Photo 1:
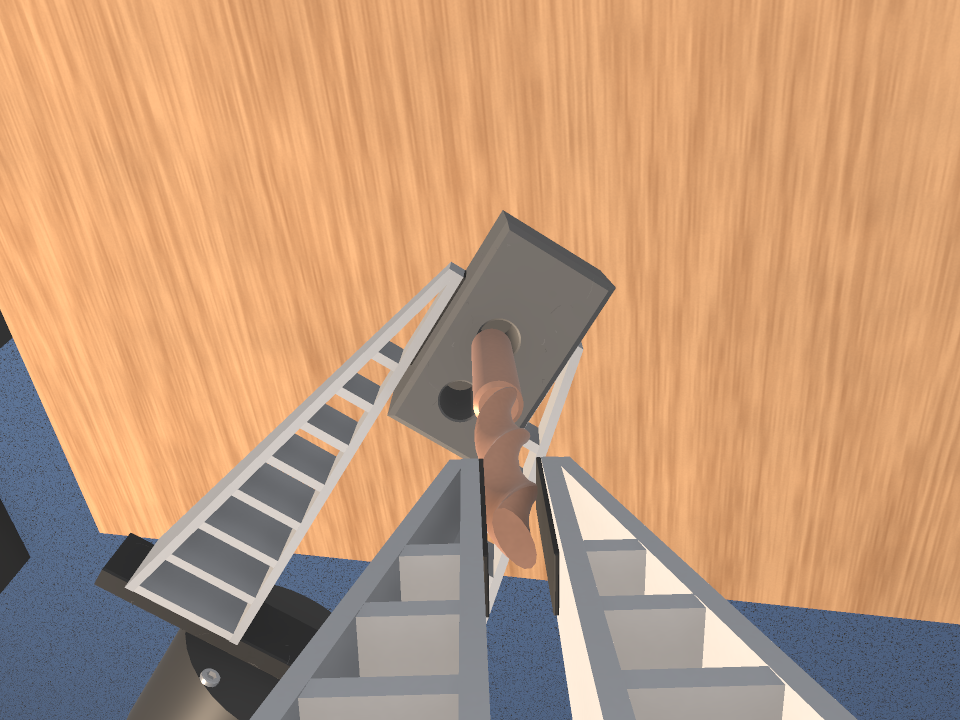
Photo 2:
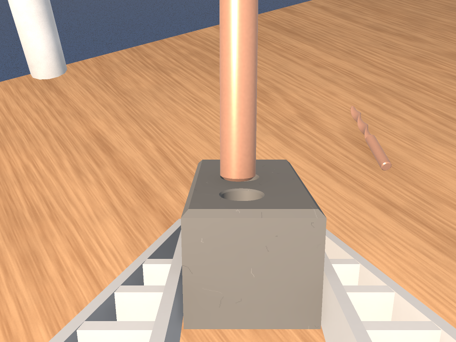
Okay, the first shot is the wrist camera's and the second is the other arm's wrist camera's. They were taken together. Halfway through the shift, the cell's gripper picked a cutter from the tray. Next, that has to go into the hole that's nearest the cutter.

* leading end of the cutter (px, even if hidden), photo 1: (491, 347)
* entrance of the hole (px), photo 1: (498, 340)
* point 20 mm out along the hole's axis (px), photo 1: (502, 363)
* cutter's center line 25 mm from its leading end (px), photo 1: (495, 378)
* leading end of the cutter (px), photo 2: (237, 178)
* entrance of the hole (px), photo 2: (239, 176)
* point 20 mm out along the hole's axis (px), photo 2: (240, 97)
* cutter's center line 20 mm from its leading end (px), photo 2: (238, 97)
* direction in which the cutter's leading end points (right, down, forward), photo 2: [0.00, 0.97, 0.22]
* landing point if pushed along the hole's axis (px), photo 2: (237, 178)
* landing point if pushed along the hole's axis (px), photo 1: (491, 347)
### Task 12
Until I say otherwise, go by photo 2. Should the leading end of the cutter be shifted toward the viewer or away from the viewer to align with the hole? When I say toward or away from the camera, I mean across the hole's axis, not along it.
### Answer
away
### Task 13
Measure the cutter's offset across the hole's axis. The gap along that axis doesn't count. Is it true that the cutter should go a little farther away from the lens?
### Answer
Yes
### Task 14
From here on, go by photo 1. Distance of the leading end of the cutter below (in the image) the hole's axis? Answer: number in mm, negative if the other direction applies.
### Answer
2
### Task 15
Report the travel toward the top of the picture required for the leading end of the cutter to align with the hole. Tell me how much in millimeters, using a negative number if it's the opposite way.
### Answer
2
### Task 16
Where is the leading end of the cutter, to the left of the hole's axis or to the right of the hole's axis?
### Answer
left
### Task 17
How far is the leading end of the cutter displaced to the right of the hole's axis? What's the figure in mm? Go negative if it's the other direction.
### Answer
-2
